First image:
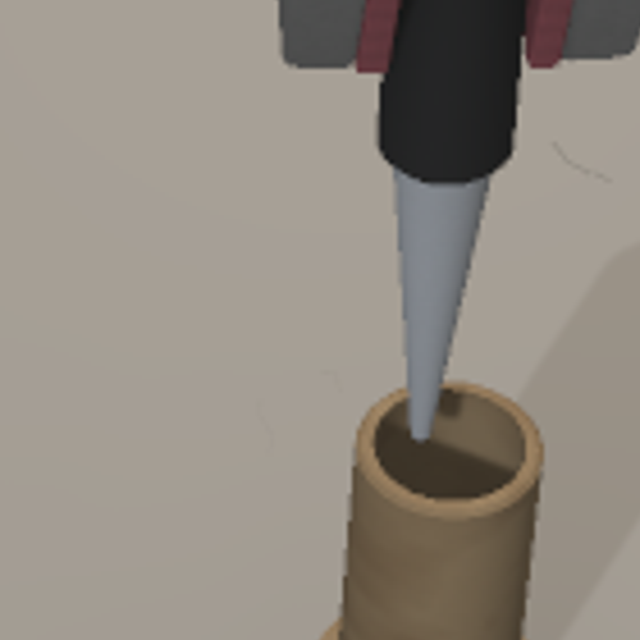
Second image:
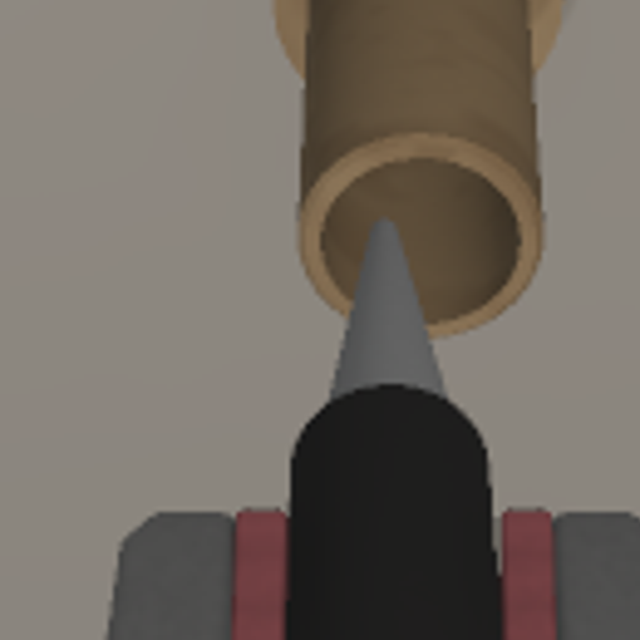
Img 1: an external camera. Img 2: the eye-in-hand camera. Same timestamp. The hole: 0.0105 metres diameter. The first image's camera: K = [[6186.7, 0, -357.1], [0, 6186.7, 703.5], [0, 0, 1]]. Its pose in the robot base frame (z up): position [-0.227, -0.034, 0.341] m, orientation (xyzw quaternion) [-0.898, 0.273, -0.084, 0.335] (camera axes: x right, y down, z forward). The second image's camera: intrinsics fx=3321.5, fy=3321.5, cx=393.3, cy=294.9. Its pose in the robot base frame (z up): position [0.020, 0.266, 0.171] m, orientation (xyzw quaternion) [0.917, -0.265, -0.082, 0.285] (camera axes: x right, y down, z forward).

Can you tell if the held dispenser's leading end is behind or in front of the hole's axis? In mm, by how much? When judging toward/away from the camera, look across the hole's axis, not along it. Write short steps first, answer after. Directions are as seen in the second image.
The second image: tip at [383, 231], hole at [420, 242]
The first image: tip at [420, 433], hole at [449, 444]
Let g be the gap along the axis, d the offset away from the second image's camera, and s the offset to the right in the second image
s ≈ -1.9 mm
In the second image it looks -0.6 mm out along the axis: 0.55 g + 0.83 d + 0.01 s = -0.6
In the first image it looks 0.6 mm out along the axis: 0.68 g - 0.72 d + 0.13 s = 0.6
Solving: g = 0.3 mm, d = -0.9 mm
Answer: in front, 0.9 mm

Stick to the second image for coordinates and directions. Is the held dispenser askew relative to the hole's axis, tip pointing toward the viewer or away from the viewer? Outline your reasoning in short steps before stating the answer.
Tip at [383, 231]
30 mm back along its center line: [391, 527]
If it were straight, that would be at [382, 600]
The difference has a component of 69.5 px toward the viewer
At about 17.53 px/mm, that's 69.5 / 17.53 = 4.0 mm
Its rear end leans asin(4.0 / 30) = 8° that way, so its tip points away from the viewer
Answer: away
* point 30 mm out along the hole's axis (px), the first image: [481, 132]
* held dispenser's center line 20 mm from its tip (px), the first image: [439, 202]
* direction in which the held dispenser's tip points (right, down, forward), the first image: [0.02, 0.74, 0.67]
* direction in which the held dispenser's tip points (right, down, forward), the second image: [-0.01, -0.45, 0.89]
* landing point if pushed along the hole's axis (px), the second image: [383, 228]
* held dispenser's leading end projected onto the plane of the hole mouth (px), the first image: [420, 436]

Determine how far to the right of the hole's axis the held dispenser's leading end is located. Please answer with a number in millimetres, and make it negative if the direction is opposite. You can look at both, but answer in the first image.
-2.1

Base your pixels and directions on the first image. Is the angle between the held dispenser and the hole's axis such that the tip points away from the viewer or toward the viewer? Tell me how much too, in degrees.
toward, 8 deg

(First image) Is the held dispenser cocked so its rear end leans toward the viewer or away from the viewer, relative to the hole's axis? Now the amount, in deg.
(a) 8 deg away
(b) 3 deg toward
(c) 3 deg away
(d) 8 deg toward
a
